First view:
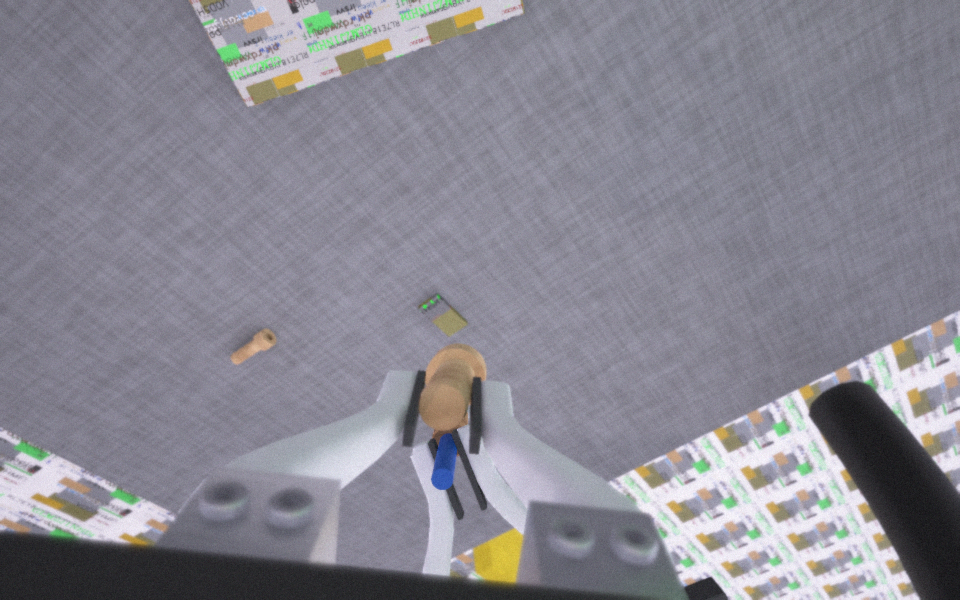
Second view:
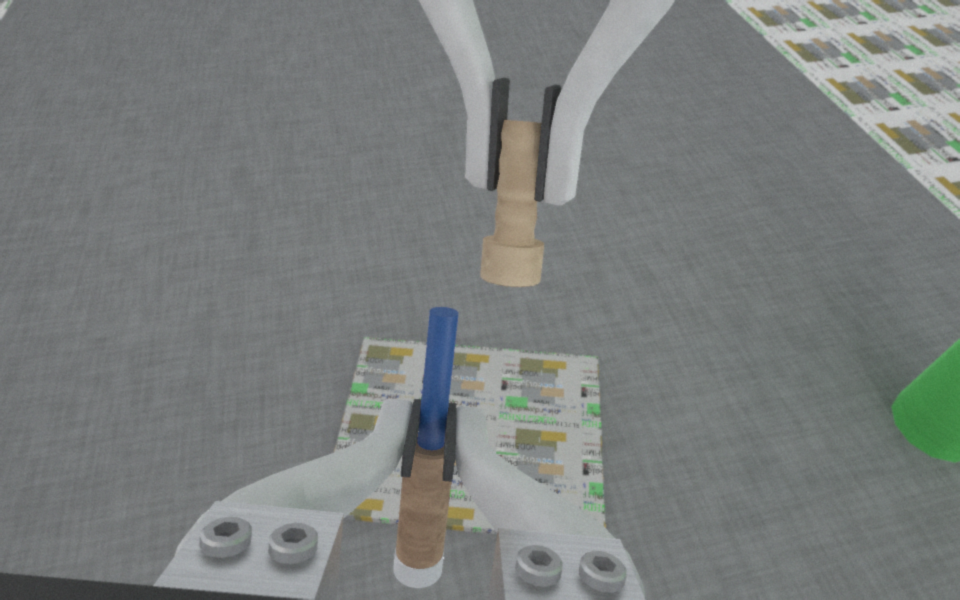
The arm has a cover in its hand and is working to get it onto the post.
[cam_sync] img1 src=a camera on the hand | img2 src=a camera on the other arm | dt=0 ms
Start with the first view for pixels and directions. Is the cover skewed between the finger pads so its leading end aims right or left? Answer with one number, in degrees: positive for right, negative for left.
4
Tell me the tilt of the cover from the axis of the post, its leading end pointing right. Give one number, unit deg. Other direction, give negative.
3
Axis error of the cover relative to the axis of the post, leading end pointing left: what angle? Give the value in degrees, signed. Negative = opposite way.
-3
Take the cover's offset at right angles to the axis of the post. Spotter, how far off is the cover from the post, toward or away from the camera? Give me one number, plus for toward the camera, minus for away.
+32.0 mm
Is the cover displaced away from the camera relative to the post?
No
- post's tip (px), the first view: [442, 479]
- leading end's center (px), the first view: [458, 371]
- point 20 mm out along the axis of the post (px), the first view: [437, 509]
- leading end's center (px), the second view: [510, 278]
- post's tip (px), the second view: [444, 311]
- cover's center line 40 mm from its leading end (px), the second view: [524, 122]
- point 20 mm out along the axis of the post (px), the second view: [453, 222]
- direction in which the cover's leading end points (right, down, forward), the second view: [-0.07, 0.96, 0.29]
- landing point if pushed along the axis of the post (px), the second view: [509, 282]
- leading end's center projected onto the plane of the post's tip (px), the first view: [458, 370]
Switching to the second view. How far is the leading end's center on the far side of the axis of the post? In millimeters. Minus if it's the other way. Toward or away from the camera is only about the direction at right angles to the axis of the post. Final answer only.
28.4
